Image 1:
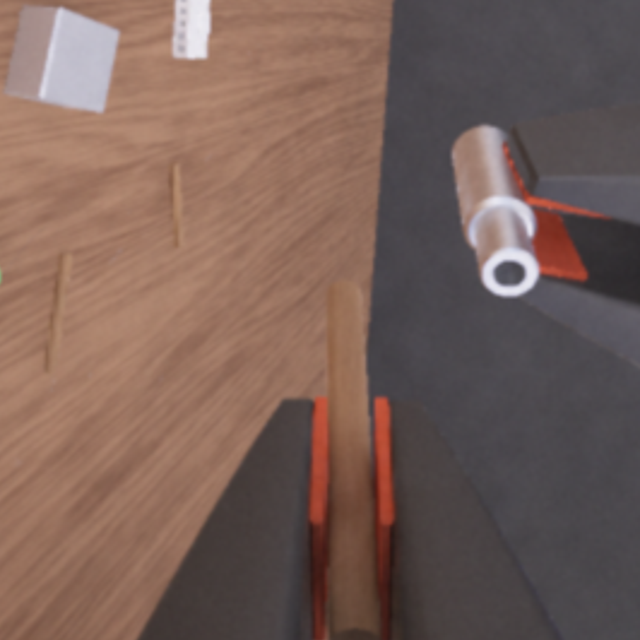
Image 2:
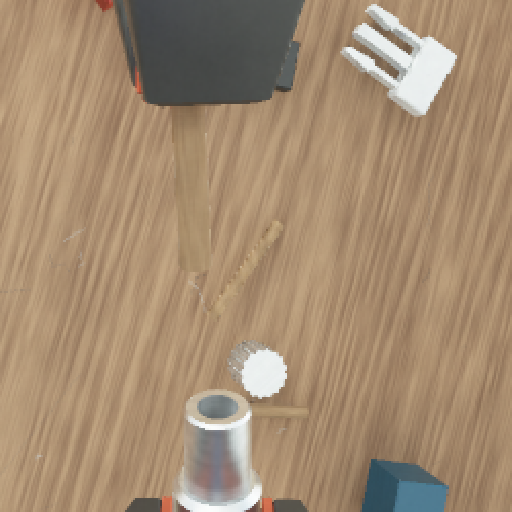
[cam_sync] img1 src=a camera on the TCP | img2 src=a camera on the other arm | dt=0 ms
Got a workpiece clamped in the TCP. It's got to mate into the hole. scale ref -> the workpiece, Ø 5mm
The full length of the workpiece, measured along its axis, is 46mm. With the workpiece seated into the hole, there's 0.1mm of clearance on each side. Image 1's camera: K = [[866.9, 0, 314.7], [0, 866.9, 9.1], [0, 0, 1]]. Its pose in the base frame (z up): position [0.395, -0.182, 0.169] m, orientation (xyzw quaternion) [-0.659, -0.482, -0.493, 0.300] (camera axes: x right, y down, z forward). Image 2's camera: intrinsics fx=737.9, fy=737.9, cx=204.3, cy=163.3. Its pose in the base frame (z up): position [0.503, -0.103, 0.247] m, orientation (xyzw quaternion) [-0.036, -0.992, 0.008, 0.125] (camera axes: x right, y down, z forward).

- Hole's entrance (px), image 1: (509, 273)

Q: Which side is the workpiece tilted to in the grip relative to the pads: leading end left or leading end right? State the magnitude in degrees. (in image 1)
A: Left, 2°

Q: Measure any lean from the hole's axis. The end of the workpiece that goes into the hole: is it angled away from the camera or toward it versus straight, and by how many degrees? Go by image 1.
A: Toward the camera, 3°

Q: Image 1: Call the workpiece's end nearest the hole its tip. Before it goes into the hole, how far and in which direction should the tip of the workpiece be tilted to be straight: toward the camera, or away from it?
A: 3° away from the camera
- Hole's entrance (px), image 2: (217, 406)
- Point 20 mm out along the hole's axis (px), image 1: (531, 374)
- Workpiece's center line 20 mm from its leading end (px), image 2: (189, 143)
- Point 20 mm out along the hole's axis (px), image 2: (217, 259)
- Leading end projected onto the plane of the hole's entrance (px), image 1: (346, 254)

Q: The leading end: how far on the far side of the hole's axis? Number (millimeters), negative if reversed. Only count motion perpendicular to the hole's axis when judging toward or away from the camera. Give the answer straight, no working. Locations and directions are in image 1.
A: -5
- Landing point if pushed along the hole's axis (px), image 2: (196, 318)
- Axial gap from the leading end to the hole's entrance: 9 mm

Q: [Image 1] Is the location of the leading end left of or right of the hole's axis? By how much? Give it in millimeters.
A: Left, 24 mm

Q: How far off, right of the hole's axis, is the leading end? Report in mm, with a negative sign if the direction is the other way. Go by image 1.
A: -24
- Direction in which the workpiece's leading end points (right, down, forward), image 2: [0.04, 0.94, 0.33]
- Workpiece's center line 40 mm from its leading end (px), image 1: (353, 580)
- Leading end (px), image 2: (195, 265)
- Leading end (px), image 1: (343, 294)

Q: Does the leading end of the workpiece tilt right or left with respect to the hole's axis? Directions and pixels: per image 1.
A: Left

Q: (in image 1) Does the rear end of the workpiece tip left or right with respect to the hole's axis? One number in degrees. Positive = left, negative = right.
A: -3

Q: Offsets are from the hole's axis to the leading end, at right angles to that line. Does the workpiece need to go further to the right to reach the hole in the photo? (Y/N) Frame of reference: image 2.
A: Y

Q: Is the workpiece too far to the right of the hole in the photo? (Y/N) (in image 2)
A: N
